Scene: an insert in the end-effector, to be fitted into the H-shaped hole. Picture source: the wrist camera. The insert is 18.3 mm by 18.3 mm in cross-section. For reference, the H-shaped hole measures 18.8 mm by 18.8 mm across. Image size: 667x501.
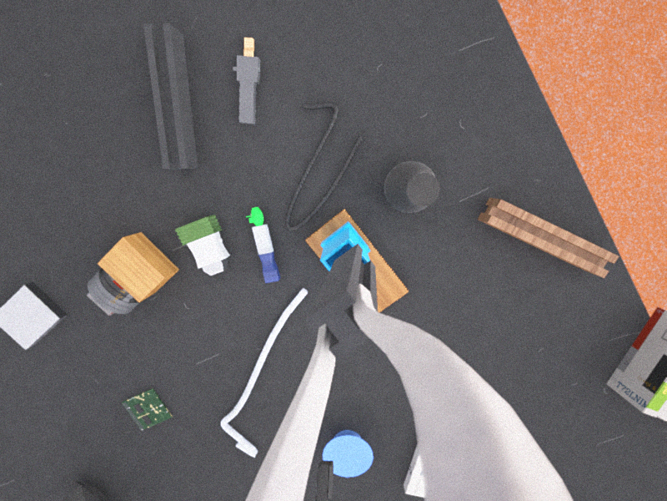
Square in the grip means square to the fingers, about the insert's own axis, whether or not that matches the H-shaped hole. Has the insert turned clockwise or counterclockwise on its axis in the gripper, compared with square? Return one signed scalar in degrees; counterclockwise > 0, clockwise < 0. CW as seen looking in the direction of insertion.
-11

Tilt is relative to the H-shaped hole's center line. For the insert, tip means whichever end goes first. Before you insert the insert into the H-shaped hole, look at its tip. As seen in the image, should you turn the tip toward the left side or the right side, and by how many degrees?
The left side, 5 degrees

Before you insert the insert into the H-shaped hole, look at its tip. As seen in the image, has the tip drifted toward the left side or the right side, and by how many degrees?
The right side, 5 degrees

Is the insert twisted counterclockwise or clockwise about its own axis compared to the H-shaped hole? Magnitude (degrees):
Clockwise, 1°

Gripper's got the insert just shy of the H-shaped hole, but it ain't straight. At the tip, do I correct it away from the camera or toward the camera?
Toward

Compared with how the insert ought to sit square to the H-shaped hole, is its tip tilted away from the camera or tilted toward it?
Away from the camera
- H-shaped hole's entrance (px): (346, 263)
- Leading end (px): (355, 263)
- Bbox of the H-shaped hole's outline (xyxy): [326, 245, 365, 281]
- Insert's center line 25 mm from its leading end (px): (352, 273)
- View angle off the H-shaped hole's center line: 16°
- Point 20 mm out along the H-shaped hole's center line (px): (346, 272)
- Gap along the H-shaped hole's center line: 1.3 mm
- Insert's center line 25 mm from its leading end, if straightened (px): (356, 275)
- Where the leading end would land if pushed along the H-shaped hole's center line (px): (354, 262)
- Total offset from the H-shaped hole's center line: 5.7 mm
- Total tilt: 5°
